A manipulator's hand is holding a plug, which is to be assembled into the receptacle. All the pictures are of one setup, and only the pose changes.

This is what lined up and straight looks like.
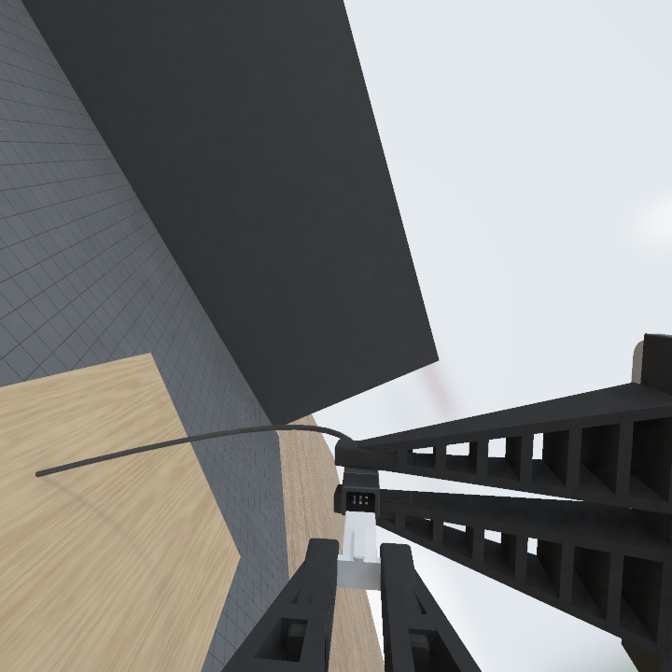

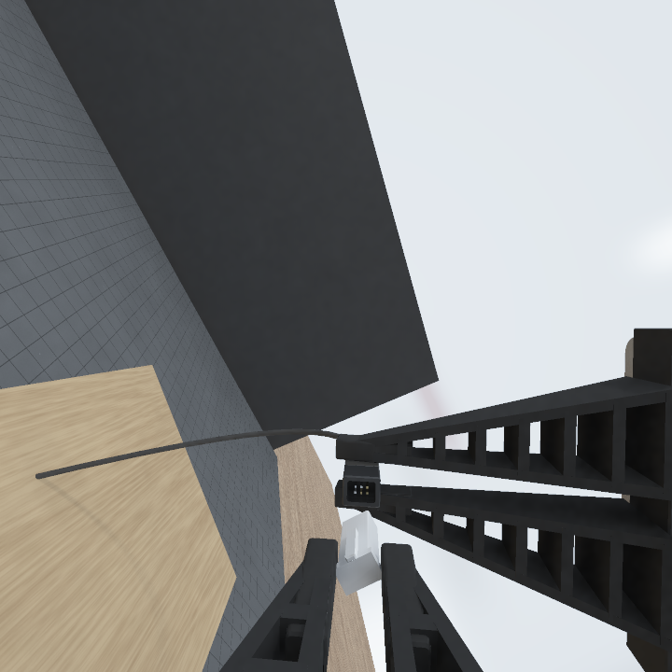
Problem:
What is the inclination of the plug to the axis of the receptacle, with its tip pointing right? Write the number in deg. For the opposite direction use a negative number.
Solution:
0

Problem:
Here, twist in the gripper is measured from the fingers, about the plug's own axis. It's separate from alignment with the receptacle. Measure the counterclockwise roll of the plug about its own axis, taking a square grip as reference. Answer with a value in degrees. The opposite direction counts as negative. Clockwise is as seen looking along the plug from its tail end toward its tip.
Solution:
29

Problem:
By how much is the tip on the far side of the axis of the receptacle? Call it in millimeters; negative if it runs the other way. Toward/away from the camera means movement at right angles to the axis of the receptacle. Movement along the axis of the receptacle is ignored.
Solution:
5

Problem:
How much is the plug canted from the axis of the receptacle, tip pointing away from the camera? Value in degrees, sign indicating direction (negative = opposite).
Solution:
0

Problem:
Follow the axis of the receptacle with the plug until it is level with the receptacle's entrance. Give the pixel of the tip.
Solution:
(360, 505)

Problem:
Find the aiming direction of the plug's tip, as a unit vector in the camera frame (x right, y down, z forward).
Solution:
[0.08, 0.00, 1.00]

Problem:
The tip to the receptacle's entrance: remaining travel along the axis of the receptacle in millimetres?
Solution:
12 mm

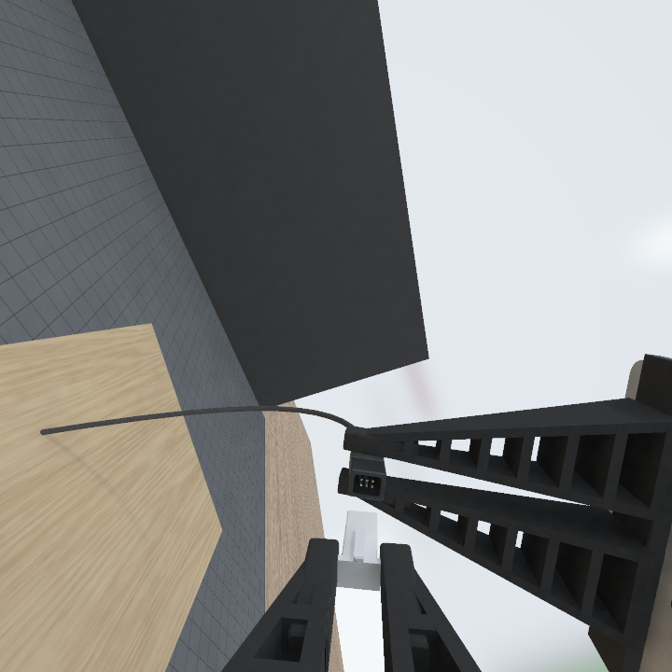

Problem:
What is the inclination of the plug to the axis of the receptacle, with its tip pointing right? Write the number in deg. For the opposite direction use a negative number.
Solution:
3

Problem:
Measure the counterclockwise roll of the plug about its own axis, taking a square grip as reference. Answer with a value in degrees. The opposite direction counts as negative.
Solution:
0

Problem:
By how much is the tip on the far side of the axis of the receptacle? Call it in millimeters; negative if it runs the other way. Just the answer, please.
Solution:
1

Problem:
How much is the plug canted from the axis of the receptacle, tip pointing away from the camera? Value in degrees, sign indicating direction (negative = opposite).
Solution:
1

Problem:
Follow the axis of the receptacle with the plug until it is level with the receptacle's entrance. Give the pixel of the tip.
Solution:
(361, 488)

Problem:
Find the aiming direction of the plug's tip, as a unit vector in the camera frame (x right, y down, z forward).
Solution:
[0.11, -0.08, 0.99]

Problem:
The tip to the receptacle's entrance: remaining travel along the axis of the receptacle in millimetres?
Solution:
19 mm

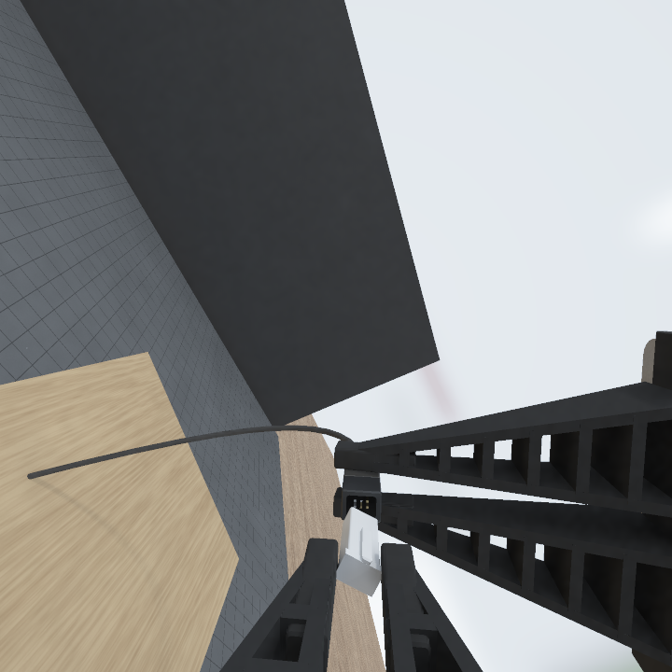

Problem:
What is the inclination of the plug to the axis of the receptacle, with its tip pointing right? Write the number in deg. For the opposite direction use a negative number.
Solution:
0

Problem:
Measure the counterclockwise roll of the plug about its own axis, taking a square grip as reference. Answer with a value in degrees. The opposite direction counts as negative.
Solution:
-25

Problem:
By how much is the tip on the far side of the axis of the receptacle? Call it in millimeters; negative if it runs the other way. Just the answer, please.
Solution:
1

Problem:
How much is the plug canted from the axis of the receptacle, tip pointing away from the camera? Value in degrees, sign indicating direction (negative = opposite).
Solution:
0

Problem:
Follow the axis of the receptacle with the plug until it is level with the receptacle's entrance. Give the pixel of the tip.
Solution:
(360, 510)

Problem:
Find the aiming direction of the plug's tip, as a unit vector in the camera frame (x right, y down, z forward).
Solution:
[0.08, -0.07, 0.99]

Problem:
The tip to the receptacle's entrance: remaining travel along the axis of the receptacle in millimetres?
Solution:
6 mm

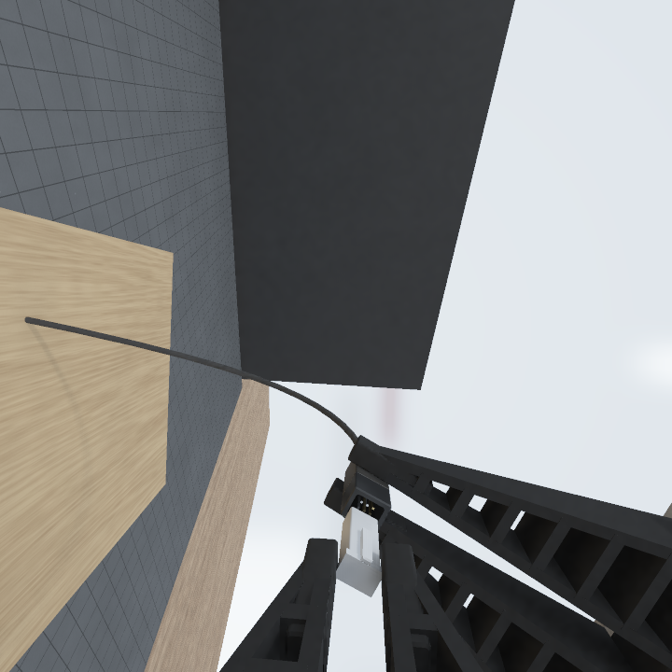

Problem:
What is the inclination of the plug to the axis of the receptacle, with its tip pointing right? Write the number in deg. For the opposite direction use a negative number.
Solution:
0

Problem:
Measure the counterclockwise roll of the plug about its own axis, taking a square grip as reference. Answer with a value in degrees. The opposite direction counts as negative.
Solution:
-26

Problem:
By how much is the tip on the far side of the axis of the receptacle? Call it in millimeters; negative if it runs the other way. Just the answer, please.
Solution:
3

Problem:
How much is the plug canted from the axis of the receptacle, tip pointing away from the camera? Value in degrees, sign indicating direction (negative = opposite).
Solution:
0

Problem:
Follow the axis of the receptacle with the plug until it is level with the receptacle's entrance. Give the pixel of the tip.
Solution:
(360, 521)

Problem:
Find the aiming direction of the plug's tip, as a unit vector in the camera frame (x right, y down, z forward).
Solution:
[0.08, -0.07, 0.99]

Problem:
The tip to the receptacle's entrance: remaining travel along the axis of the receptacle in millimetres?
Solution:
0 mm

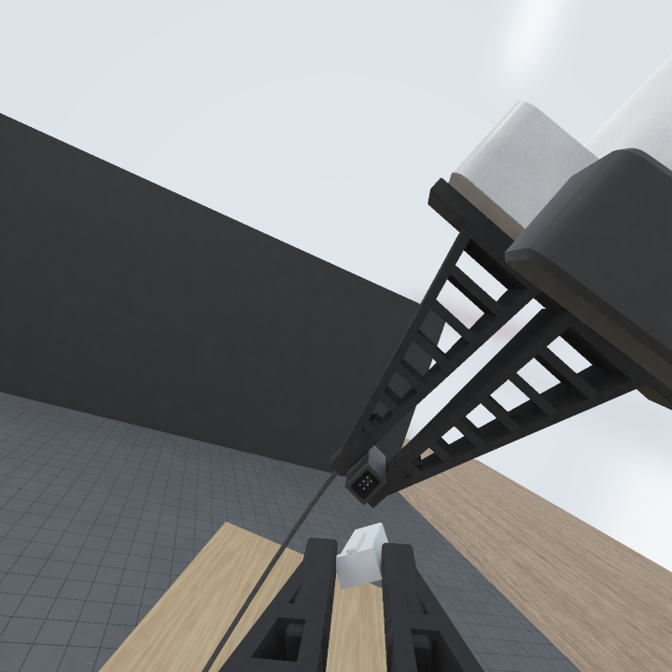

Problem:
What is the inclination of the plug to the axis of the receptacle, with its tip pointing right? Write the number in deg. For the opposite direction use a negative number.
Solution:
8

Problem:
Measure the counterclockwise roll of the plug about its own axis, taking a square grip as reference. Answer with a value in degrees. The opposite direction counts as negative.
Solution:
21

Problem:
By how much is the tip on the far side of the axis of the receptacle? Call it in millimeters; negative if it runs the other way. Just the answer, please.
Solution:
4

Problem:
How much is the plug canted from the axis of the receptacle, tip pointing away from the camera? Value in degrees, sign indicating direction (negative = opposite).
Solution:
11

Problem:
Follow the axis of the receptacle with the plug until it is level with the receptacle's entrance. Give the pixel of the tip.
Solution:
(373, 495)

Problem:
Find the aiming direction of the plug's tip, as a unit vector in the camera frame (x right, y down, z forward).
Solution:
[0.25, 0.19, 0.95]

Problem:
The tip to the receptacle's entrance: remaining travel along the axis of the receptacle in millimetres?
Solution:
27 mm

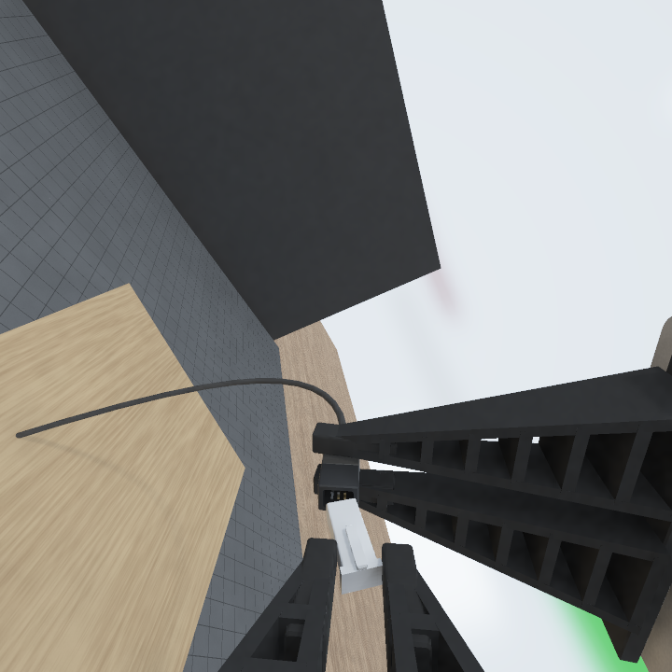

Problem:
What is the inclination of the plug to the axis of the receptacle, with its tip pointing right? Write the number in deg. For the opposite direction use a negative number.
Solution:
-18

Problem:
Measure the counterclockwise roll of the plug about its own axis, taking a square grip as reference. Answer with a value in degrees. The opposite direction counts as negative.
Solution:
0

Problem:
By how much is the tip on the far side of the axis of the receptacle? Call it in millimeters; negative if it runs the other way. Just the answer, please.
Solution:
-1

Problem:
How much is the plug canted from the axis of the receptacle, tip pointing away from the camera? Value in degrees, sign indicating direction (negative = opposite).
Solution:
0

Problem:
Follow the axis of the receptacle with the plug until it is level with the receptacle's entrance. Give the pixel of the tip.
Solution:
(341, 497)

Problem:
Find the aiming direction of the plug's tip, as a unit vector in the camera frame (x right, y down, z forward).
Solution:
[-0.23, -0.35, 0.91]

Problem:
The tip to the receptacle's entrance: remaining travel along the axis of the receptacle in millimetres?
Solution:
4 mm

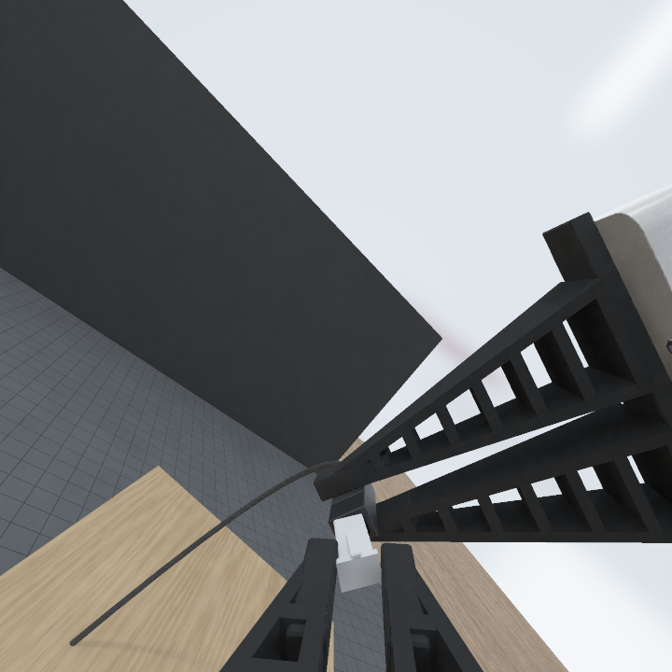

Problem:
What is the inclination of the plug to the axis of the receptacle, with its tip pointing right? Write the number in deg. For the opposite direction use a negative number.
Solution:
-9

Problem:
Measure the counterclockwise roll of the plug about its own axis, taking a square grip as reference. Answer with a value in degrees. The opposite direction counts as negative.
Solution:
13

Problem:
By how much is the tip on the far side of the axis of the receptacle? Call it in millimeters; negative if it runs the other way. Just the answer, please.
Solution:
-2

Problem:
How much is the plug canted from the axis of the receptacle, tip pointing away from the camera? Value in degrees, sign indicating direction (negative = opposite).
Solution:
4

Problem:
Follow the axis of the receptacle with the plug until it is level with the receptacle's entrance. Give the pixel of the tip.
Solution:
(349, 522)

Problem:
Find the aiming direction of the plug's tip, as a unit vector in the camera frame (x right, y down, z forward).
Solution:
[-0.08, 0.04, 1.00]

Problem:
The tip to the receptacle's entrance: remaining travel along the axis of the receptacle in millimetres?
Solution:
2 mm
